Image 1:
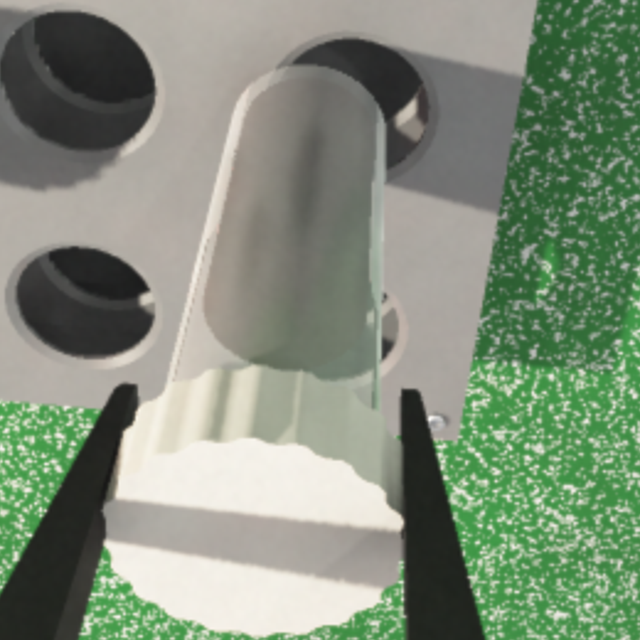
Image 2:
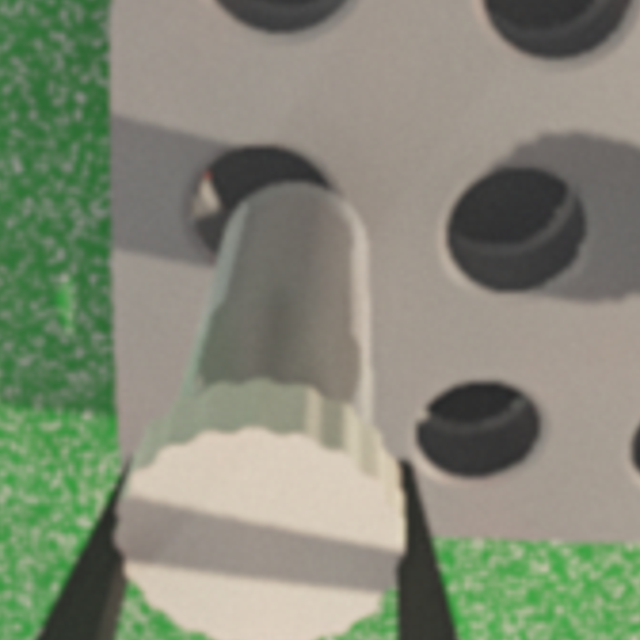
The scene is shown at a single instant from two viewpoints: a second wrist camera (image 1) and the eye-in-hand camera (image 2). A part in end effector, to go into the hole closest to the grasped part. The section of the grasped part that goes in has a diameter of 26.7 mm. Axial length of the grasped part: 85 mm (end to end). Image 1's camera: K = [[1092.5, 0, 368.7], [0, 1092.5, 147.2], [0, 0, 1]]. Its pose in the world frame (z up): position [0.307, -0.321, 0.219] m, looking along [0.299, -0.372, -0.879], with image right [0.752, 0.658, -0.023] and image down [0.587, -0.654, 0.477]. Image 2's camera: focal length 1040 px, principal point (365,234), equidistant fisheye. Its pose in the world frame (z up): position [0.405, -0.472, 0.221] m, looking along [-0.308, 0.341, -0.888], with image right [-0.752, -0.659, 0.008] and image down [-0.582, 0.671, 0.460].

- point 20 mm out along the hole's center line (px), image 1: (346,166)
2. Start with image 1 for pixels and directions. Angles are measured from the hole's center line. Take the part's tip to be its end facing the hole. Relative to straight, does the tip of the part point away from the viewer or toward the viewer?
toward
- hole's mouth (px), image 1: (351,112)
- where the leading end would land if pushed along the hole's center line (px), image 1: (313,102)
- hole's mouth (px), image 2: (262,213)
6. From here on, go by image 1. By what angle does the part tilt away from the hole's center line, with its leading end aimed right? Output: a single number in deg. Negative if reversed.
-1
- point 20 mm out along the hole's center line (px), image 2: (253,263)
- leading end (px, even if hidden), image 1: (309,129)
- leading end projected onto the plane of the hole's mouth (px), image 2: (298,222)
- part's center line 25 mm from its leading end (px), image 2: (287,309)
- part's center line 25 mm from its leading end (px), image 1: (297,214)
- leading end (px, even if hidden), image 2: (295,248)
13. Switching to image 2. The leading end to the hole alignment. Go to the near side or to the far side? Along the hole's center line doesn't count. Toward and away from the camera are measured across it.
near side
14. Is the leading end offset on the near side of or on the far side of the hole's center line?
far side
